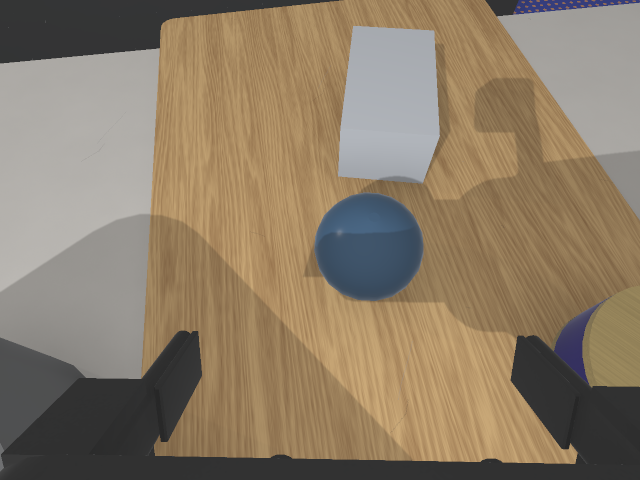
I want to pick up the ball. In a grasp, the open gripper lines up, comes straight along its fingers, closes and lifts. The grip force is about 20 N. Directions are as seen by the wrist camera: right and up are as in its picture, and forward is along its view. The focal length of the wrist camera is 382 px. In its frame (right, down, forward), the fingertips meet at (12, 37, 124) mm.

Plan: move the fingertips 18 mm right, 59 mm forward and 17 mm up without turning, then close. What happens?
It slips out as the fingers close.
